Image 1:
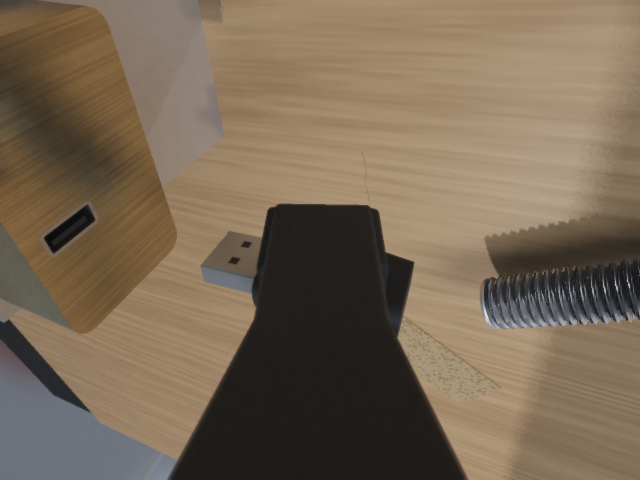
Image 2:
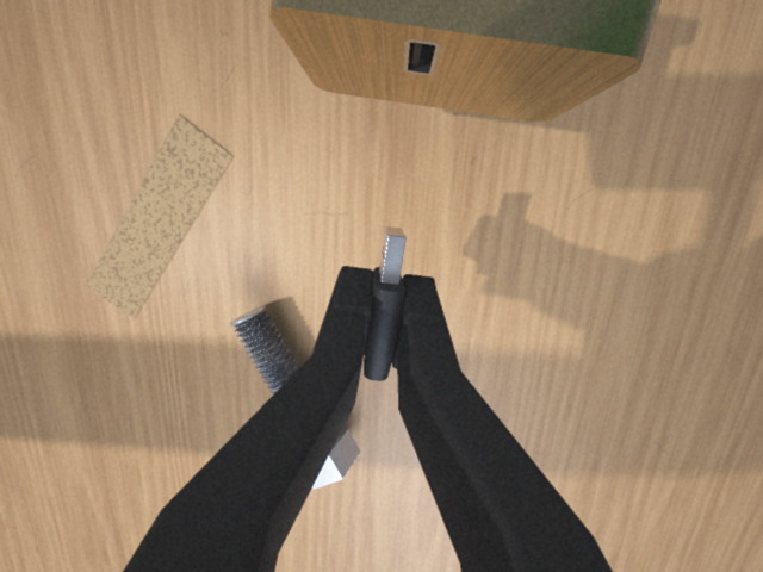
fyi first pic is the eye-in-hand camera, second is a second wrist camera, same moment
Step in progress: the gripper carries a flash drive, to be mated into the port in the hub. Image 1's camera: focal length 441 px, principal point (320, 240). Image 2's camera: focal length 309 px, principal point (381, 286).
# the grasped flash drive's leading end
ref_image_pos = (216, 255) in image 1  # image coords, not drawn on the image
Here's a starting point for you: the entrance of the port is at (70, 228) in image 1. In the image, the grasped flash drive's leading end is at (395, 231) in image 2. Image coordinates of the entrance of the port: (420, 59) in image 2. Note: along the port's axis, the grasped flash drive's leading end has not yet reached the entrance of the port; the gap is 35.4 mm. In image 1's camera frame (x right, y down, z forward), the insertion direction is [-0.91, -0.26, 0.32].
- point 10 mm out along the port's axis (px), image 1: (104, 239)
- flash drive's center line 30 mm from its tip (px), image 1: (359, 287)
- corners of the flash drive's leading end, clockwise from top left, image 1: (228, 230), (231, 246), (203, 282), (199, 265)
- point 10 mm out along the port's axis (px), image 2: (412, 112)
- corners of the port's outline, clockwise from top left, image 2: (409, 41), (436, 45), (429, 73), (407, 70)
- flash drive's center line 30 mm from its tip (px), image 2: (379, 336)
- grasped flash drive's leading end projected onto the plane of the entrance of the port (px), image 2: (419, 69)
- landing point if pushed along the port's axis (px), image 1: (87, 214)
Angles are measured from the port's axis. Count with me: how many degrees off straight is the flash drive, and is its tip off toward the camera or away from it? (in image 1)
3.3 degrees, toward the camera.
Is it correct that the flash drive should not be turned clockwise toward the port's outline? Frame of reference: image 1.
Yes
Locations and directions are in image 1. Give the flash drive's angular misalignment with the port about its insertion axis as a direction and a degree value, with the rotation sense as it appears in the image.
clockwise 5.2 deg
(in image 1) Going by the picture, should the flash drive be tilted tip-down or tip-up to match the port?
tip-up
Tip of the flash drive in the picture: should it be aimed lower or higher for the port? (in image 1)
higher
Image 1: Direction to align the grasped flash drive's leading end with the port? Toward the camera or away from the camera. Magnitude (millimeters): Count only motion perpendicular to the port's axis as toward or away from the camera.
toward, 3 mm
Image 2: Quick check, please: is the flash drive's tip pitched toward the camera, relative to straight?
Yes
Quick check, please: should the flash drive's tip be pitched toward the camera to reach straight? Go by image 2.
No
